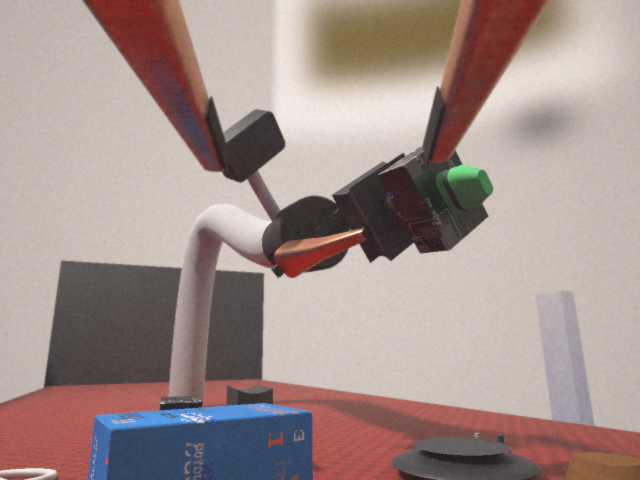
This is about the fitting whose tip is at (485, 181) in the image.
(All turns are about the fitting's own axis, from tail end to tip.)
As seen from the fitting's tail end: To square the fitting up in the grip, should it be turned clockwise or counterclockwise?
Clockwise
